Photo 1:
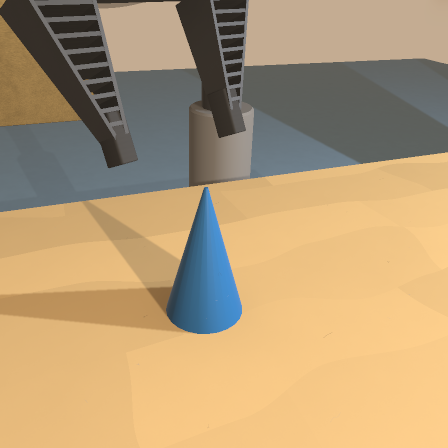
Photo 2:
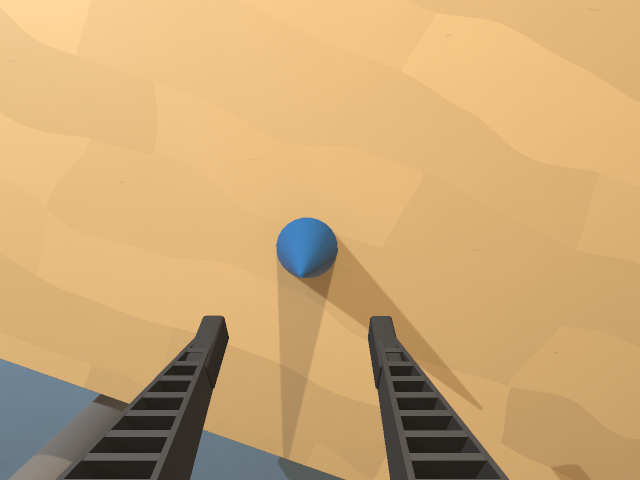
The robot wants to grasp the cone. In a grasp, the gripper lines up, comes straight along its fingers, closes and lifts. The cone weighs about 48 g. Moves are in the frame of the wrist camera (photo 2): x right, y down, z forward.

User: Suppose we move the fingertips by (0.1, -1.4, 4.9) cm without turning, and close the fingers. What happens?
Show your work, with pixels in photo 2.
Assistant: Open fingertips: (250, 283) and (358, 283)
Their height above the table: 5.0 cm
Way in: clear.
The fingers overlap it by 0.3 cm from their tips.
They meet a corner or a slope.
That's too steep for friction to hold.
Answer: It slips out as the fingers close.

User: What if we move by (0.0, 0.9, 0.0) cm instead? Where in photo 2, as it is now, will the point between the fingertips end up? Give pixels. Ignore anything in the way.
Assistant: (297, 346)

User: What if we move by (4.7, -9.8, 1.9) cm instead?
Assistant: (387, 135)

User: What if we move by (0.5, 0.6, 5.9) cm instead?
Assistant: (311, 312)

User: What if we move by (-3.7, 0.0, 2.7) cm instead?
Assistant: (235, 314)

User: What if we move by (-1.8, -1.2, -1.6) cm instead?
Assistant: (252, 310)

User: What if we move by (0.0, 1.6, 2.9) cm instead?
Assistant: (301, 341)

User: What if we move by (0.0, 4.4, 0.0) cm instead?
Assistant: (297, 418)

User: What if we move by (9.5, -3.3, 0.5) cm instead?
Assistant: (490, 257)
